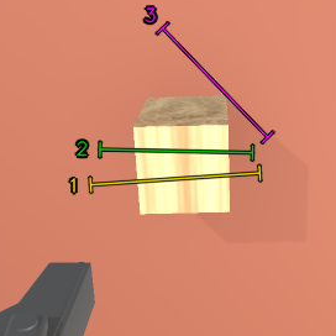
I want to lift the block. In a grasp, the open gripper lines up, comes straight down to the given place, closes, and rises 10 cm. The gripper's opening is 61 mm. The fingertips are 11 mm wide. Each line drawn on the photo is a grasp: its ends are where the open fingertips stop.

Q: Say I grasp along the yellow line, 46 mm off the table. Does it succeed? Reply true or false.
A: false
